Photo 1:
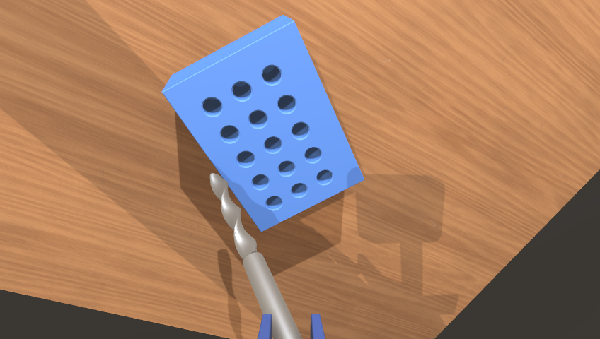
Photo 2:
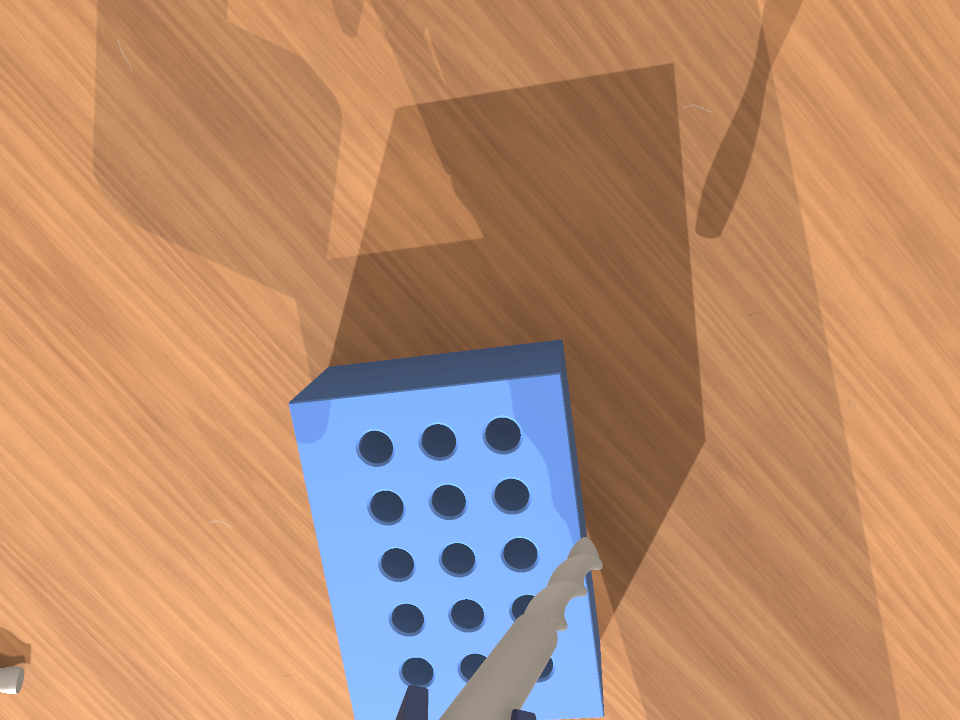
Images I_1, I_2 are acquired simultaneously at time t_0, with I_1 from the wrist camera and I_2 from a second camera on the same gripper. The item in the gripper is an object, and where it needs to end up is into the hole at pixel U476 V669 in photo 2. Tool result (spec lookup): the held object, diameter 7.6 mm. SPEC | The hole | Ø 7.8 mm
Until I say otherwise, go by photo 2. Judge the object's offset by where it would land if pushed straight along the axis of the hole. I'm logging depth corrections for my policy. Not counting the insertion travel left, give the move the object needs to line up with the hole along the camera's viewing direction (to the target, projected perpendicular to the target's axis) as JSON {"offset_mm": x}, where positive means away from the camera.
{"offset_mm": 34.7}

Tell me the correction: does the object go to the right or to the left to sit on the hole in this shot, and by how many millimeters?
To the left, 23.6 millimeters

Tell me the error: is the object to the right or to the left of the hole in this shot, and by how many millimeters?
To the right, 23.6 millimeters

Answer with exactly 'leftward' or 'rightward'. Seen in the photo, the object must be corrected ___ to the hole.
leftward

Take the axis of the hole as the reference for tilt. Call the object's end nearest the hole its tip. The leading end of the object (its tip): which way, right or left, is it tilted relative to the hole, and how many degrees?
Right, 12.1°

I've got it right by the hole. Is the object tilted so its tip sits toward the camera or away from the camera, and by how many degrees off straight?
Tip away from the camera, 11.8°

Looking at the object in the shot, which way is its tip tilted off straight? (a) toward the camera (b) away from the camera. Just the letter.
b

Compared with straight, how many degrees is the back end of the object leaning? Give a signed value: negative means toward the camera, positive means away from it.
-11.8°
